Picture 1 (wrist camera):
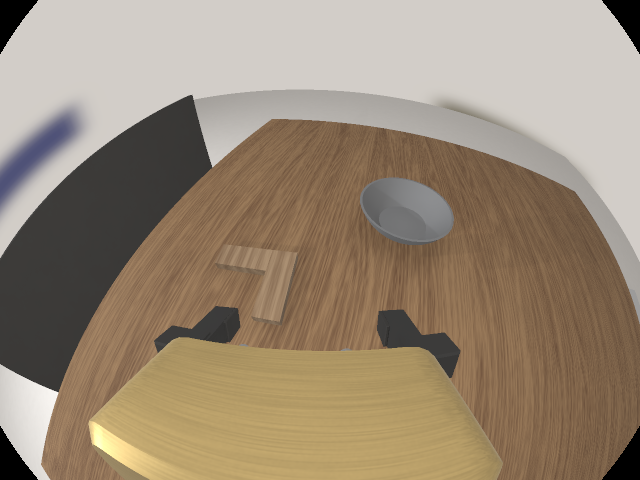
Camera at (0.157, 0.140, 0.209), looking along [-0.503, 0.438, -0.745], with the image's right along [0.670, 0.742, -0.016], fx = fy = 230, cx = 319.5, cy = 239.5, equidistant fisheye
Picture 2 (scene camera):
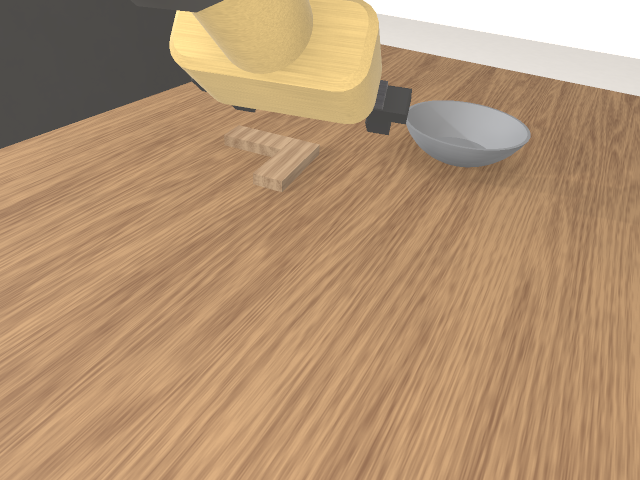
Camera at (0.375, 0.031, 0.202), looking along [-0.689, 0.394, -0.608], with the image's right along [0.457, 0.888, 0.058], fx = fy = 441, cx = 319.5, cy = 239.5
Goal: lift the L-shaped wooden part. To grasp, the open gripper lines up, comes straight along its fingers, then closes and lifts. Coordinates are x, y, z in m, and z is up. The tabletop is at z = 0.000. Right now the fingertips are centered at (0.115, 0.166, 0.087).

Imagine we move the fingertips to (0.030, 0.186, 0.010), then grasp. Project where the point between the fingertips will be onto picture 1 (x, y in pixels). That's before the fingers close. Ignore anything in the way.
(273, 279)

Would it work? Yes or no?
Yes
